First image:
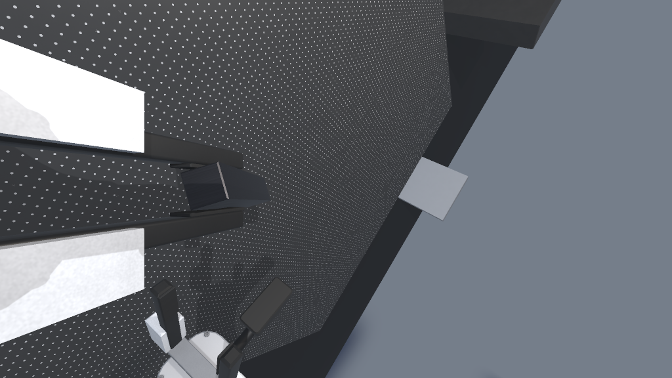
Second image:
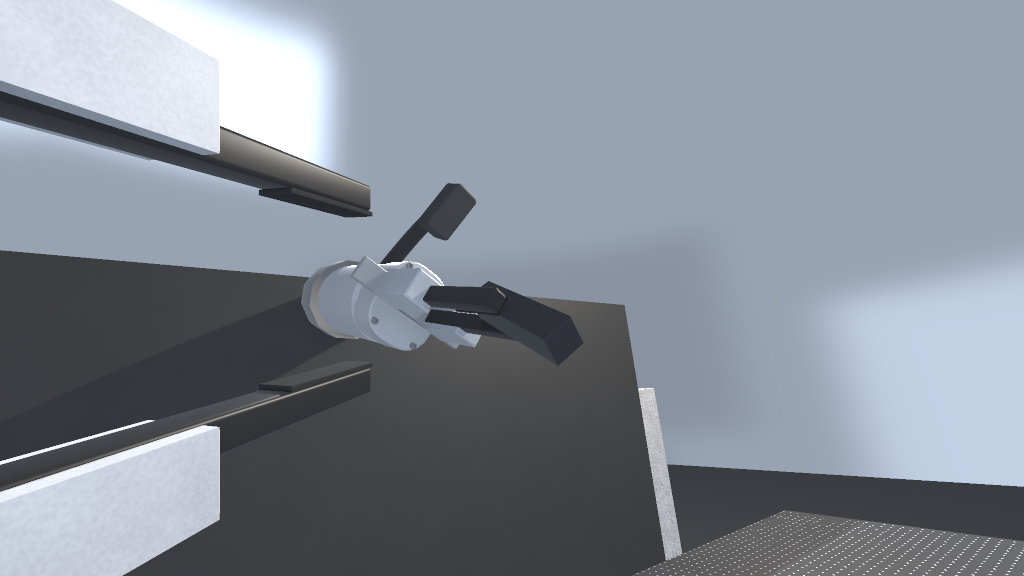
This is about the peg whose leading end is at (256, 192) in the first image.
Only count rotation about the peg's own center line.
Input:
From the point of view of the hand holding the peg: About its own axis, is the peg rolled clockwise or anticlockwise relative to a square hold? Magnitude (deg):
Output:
17 degrees anticlockwise
